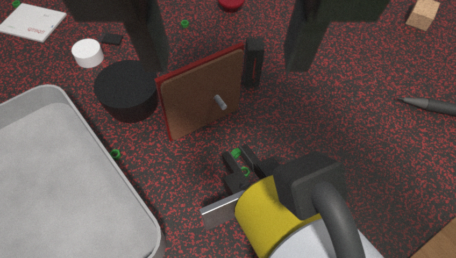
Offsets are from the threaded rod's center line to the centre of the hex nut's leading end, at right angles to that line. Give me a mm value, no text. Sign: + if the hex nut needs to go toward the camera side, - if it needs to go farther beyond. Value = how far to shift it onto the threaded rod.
5.0
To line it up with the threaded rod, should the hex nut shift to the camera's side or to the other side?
the camera's side
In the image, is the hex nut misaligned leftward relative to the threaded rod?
Yes
